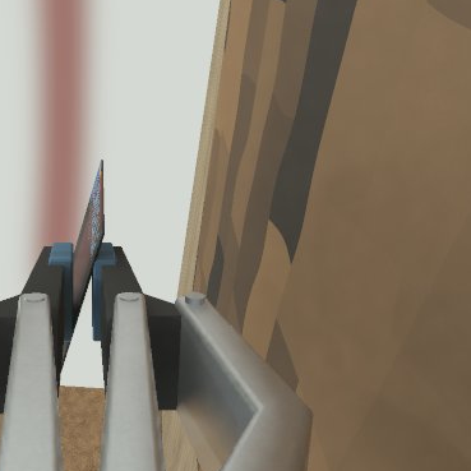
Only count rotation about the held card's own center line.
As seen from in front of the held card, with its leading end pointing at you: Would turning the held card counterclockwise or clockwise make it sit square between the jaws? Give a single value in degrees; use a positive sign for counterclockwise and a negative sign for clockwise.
-15

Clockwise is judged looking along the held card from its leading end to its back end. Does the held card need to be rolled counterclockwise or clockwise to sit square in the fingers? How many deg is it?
15° clockwise

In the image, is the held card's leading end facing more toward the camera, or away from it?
Away

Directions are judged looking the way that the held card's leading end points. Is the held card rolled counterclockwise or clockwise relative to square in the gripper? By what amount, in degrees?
15° clockwise
